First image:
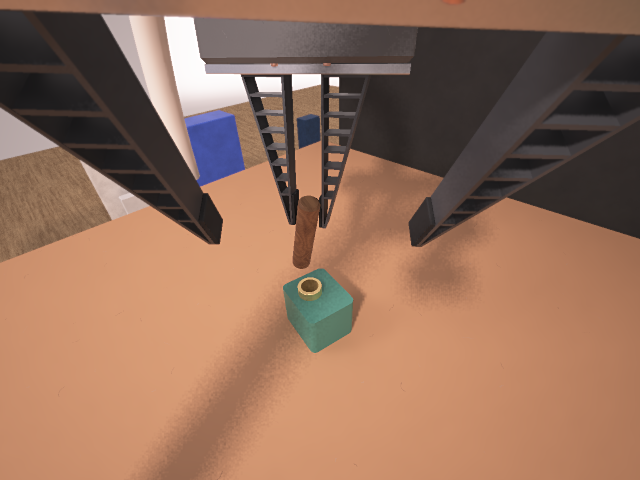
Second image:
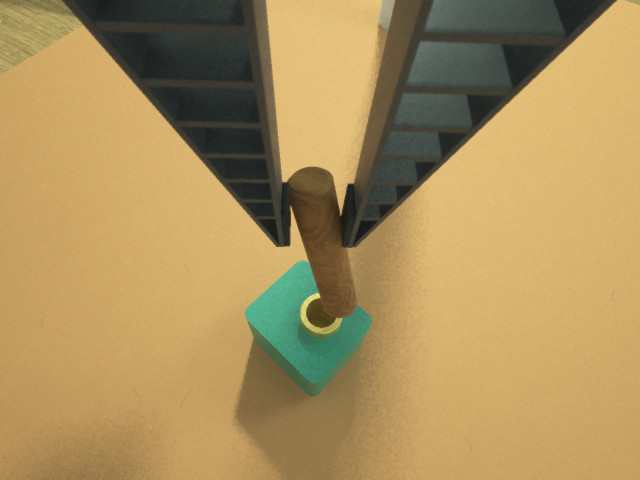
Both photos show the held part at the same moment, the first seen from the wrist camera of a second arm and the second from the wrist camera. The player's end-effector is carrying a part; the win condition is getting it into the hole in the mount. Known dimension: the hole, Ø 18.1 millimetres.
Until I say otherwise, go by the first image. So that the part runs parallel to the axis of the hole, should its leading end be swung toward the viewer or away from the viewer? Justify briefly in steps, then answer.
Leading end at [301, 262]
50 mm back along its center line: [305, 230]
If it were straight, that would be at [296, 220]
The difference has a component of 8.4 px toward the viewer
At about 0.64 px/mm, that's 8.4 / 0.64 = 13.1 mm
Its rear end leans asin(13.1 / 50) = 15° that way, so its leading end points away from the viewer
Final answer: Toward
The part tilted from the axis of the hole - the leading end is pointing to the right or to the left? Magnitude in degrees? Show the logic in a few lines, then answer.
Leading end at [301, 262]
50 mm back along its center line: [305, 230]
If it were straight, that would be at [296, 220]
The difference has a component of 7.7 px to the right
At about 1.14 px/mm, that's 7.7 / 1.14 = 6.8 mm
Its rear end leans asin(6.8 / 50) = 8° that way, so its leading end points to the left
Final answer: Left, 8°
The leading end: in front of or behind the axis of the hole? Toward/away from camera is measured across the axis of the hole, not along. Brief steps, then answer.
The first image: leading end at [301, 262], hole at [309, 285]
The second image: leading end at [340, 305], hole at [321, 312]
Let g be the gap along the axis, d the offset away from the first image's camera, and s the offset to the right in the first image
s ≈ -6.7 mm
In the first image it looks 23.4 mm out along the axis: 0.7 g + 0.72 d + 0.01 s = 23.4
In the second image it looks 5.0 mm out along the axis: 0.34 g - 0.84 d - 0.42 s = 5.0
Solving: g = 25.6 mm, d = 7.7 mm
Final answer: Behind
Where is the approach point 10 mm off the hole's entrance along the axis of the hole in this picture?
[309, 278]
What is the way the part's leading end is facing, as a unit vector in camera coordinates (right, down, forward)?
[-0.13, 0.61, 0.78]
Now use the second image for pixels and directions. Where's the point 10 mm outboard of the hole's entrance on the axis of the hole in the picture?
[322, 306]
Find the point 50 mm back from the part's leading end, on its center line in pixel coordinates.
[324, 242]
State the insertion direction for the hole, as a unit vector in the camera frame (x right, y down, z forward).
[-0.04, 0.50, 0.86]
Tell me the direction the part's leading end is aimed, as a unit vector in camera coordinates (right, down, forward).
[0.18, 0.66, 0.73]
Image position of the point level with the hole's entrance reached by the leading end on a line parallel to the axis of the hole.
[336, 321]
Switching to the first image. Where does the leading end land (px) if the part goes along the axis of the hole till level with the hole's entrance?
[302, 281]
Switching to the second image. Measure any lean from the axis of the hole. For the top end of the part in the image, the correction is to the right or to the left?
right
